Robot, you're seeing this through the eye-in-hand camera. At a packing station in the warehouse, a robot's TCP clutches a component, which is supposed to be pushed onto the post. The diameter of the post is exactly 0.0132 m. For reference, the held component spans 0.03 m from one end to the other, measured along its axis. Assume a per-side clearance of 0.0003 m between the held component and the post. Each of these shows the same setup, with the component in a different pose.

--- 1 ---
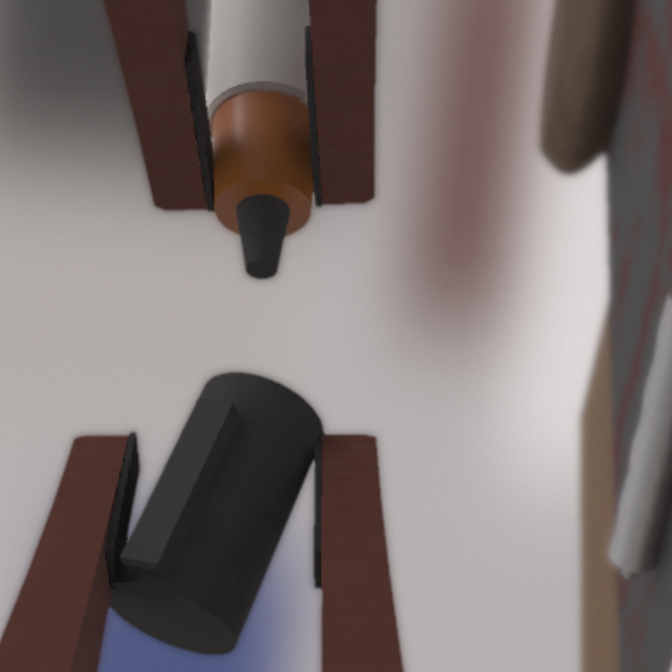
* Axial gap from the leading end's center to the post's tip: 12.2 mm

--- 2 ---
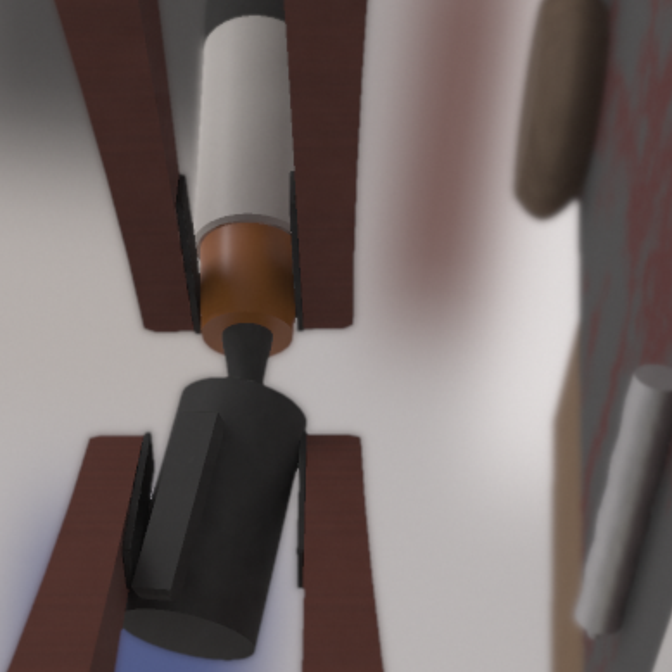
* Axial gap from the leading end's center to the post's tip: 2.8 mm

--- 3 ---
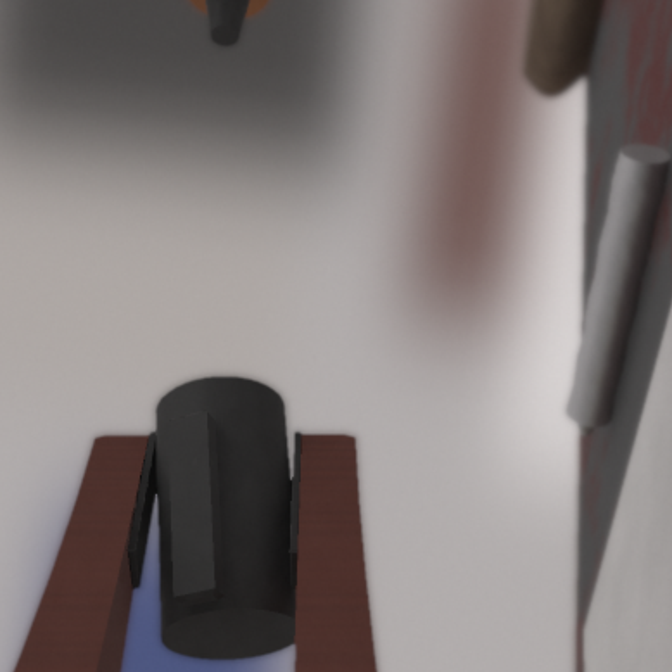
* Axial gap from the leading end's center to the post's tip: 49.8 mm

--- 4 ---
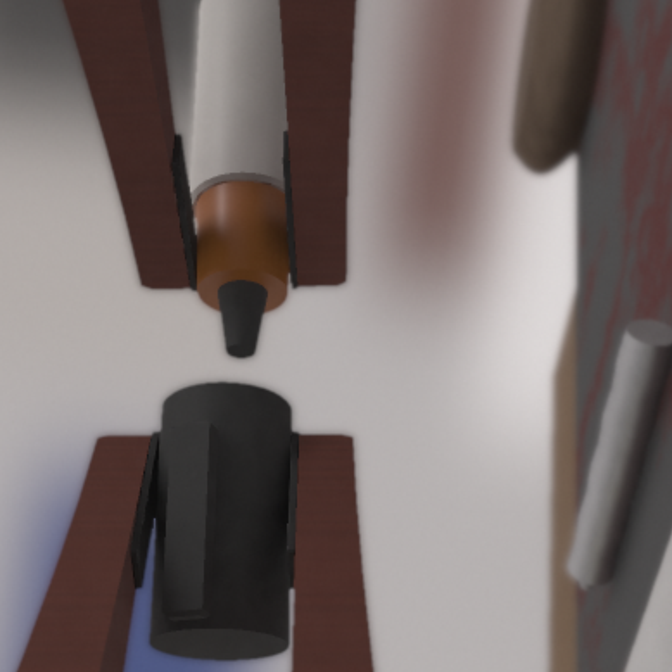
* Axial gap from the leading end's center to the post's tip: 9.5 mm
